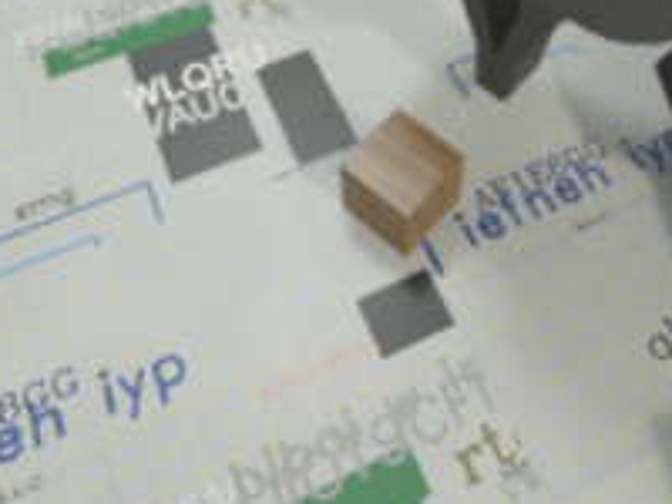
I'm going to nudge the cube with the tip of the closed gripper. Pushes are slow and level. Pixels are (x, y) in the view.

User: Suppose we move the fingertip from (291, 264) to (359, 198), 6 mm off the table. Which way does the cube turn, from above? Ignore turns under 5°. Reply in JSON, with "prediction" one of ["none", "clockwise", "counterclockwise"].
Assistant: {"prediction": "clockwise"}
